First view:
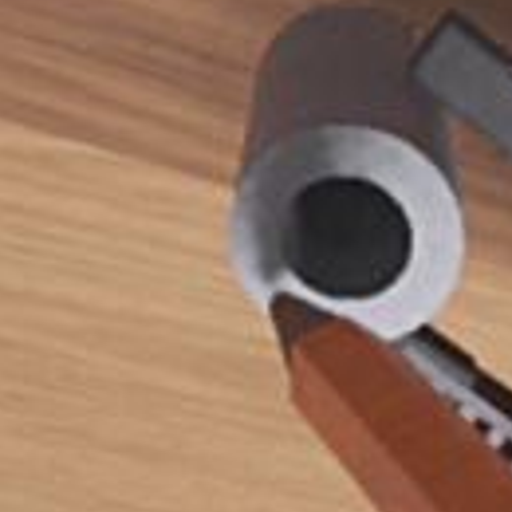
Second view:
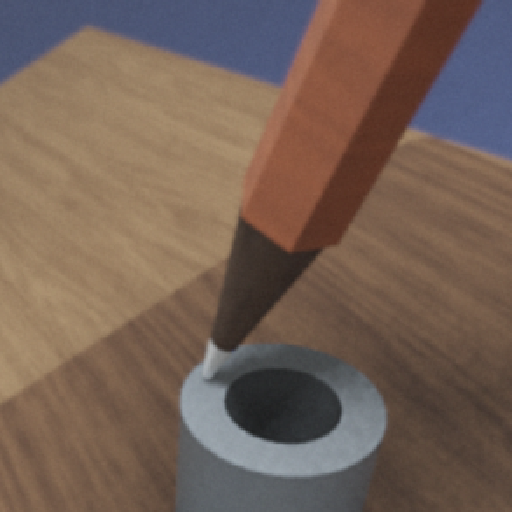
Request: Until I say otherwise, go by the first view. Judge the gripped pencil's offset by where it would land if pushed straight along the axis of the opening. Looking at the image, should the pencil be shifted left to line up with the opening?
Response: No
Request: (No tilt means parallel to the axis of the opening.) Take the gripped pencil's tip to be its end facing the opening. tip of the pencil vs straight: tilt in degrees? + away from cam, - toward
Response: +7°
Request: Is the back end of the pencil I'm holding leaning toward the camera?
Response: Yes.
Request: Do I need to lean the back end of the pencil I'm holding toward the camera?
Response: No.
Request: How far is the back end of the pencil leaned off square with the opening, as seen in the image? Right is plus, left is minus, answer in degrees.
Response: 18°
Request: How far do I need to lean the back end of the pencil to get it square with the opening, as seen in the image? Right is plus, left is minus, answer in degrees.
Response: -18°
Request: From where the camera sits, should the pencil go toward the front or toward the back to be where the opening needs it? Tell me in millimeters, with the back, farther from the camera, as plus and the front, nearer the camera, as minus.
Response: -5.7 mm
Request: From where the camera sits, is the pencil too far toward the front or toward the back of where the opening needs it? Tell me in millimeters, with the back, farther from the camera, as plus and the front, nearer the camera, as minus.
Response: +5.7 mm
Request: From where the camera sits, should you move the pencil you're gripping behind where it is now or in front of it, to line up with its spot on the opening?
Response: In front
